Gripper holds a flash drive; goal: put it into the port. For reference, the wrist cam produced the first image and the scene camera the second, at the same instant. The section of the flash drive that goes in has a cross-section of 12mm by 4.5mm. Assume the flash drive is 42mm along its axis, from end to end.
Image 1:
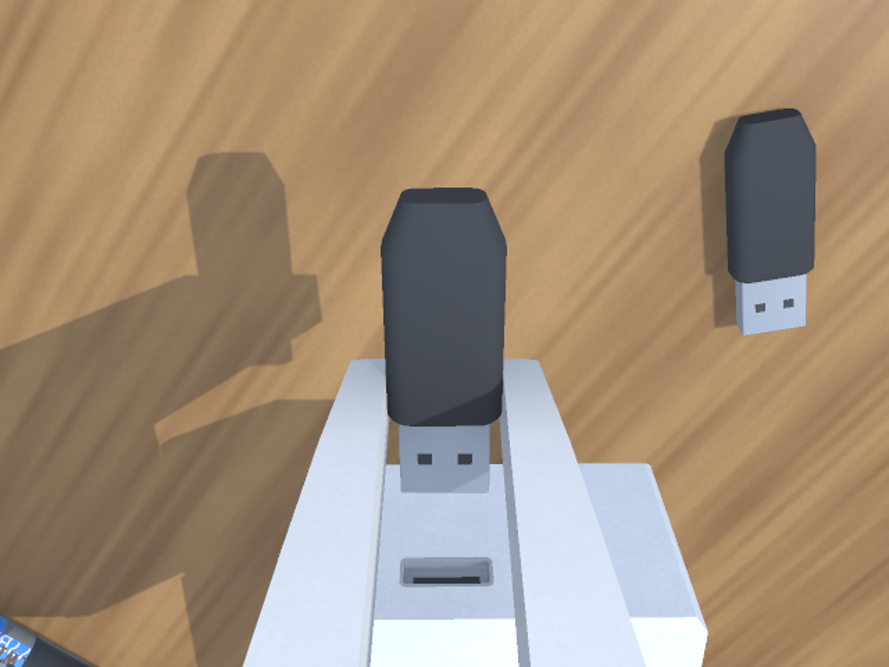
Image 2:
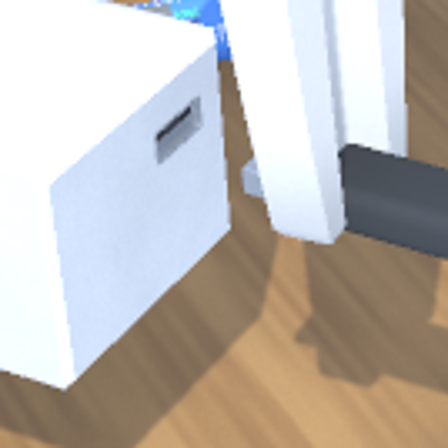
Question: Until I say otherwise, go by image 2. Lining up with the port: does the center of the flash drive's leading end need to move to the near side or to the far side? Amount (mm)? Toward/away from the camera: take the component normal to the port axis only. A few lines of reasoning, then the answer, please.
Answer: Image 2: tip at (261,161), port at (178,130)
Image 1: tip at (445,483), port at (446,571)
Let g be the gap along the axis, d the offset away from image 2's camera, and s the offset downward in image 2
s ≈ 1.2 mm
In image 2 it looks 13.3 mm out along the axis: 0.87 g + 0.48 d = 13.3
In image 1 it looks -0.2 mm across the axis (right is positive): -0.82 d + 0.58 s = -0.2
Solving: g = 14.7 mm, d = 1.1 mm
=> 1.1 mm to the near side

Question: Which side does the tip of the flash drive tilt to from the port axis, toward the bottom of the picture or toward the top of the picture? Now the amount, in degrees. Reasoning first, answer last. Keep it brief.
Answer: Tip at (261,161)
30 mm back along its center line: (436,211)
If it were straight, that would be at (436,211)
The difference has a component of 0.0 px toward the top of the picture
At about 6.77 px/mm, that's 0.0 / 6.77 = 0.0 mm
Its back end leans asin(0.0 / 30) = 0° that way
=> 0°

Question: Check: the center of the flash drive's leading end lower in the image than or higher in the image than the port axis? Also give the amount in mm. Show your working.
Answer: Tip at (261,161), port at (178,130)
Gap along the axis ≈ 14.6 mm
Pushed straight in, it lands at (180,139)
Its miss has a component of 8.0 px toward the bottom of the picture
Scale that way ≈ 6.52 px/mm
Offset = 8.0 / 6.52 = 1.2 mm
=> 1.2 mm lower

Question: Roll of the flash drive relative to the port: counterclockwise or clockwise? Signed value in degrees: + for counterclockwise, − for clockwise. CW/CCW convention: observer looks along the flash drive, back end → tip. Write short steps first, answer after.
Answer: Across its tip, its midline runs from (261,149) to (262,174)
Matched to the port, that would run from (260,149) to (262,174)
So it's rolled about 1° clockwise
=> -1

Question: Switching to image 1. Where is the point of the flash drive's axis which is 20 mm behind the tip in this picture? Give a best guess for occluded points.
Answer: (444,357)

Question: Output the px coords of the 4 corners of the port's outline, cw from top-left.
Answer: (404,560), (488,559), (490,583), (403,584)

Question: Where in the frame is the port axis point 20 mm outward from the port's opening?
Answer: (446,458)

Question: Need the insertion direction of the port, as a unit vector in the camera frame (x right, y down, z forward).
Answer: [0.00, 0.88, 0.48]

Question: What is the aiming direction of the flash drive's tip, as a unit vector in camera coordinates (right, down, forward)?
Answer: [0.00, 0.88, 0.48]

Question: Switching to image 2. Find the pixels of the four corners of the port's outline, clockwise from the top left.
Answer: (156,135), (198,98), (200,125), (158,162)

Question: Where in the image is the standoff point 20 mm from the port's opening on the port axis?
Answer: (291,161)

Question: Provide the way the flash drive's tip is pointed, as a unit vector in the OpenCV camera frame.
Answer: [-0.90, -0.30, 0.31]

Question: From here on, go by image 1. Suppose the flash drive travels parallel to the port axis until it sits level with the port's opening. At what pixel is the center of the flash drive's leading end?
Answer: (445,563)
